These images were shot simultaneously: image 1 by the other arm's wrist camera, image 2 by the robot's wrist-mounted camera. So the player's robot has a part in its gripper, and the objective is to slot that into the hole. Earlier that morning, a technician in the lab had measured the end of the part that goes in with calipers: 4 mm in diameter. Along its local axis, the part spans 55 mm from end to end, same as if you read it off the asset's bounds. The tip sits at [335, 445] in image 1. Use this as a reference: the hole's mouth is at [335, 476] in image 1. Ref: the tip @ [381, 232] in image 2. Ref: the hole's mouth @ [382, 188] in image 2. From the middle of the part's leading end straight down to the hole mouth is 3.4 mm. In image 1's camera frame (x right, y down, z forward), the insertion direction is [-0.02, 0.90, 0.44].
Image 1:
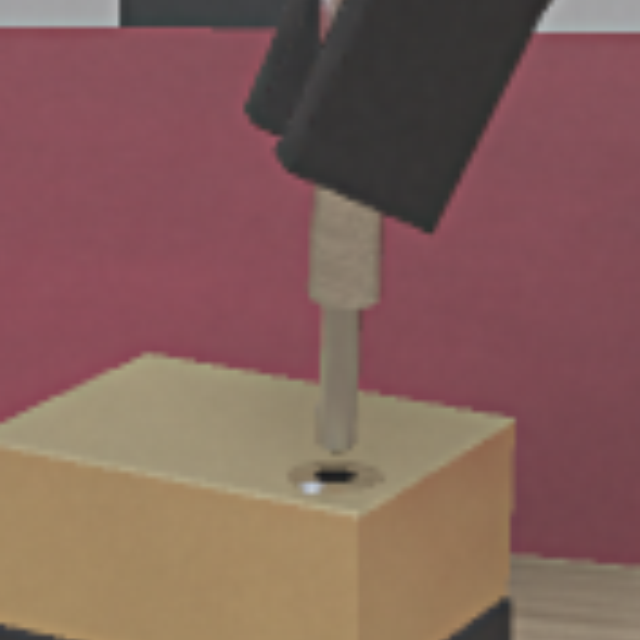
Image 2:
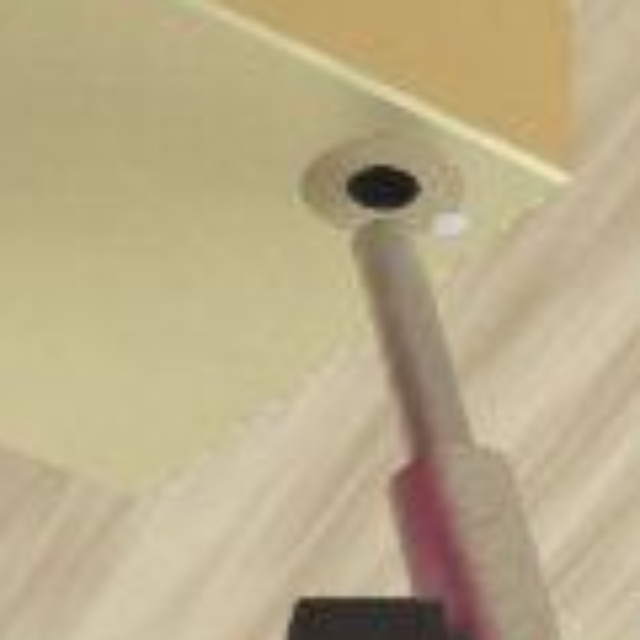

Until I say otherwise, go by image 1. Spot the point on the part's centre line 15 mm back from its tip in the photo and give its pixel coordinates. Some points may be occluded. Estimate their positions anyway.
[342, 317]
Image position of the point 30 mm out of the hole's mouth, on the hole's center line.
[339, 189]
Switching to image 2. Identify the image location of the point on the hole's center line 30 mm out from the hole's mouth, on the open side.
[367, 621]
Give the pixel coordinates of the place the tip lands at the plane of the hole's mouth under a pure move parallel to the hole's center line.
[382, 187]
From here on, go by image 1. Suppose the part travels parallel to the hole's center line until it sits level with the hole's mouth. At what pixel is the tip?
[335, 476]
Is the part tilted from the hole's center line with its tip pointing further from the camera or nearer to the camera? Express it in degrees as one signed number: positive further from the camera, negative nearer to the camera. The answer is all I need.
14
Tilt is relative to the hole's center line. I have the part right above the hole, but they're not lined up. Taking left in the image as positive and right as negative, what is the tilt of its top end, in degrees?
-2°
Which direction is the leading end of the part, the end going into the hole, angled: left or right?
left
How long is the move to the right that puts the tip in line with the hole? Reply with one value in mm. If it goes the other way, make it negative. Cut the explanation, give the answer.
0.0
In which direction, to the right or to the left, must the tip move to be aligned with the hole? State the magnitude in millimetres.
0.0 mm
